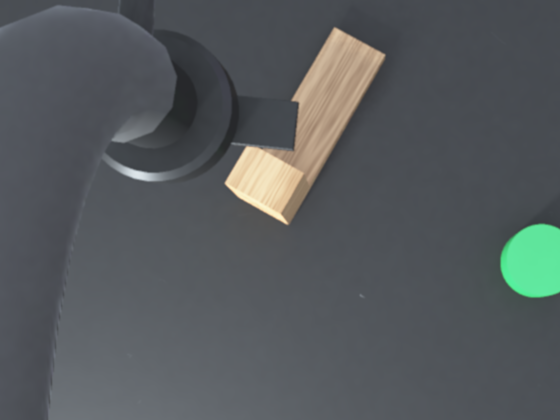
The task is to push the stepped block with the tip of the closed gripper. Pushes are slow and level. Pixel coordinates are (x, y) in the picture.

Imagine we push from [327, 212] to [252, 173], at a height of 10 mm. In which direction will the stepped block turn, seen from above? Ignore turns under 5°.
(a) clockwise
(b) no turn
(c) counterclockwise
a
